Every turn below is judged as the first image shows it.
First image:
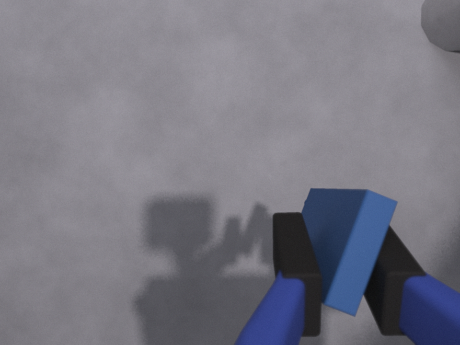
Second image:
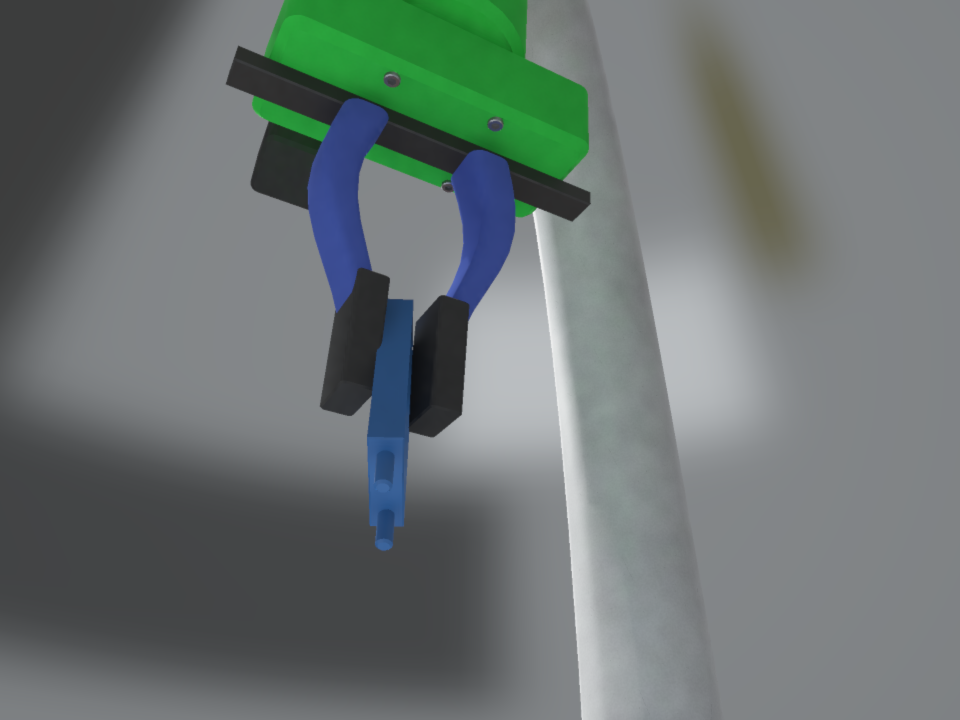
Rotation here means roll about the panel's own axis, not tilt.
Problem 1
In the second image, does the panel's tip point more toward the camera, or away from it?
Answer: toward
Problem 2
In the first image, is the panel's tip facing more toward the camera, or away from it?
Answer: away
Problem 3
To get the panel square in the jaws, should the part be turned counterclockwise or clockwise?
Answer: counterclockwise
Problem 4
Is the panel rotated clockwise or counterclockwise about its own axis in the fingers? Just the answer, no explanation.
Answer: clockwise
